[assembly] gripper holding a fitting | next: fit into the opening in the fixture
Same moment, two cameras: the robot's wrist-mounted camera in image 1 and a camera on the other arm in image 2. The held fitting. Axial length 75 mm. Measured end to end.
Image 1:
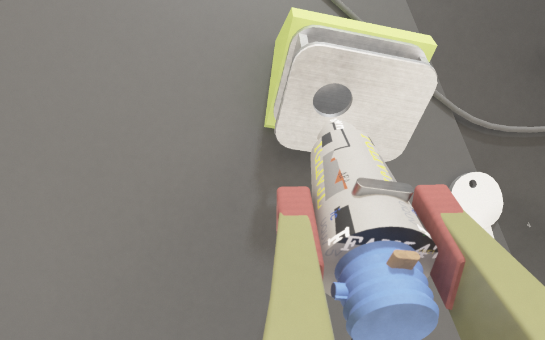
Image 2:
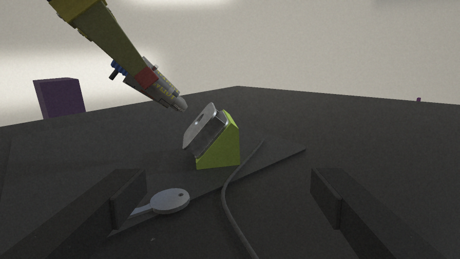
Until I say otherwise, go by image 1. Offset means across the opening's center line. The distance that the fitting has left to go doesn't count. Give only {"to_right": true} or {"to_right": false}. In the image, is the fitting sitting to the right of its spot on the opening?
{"to_right": false}
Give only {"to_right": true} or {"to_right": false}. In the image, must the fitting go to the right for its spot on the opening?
{"to_right": true}
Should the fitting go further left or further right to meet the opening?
right
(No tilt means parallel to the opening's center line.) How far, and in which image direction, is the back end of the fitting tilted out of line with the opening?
2° to the right
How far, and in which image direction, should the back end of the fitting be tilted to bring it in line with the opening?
2° to the left
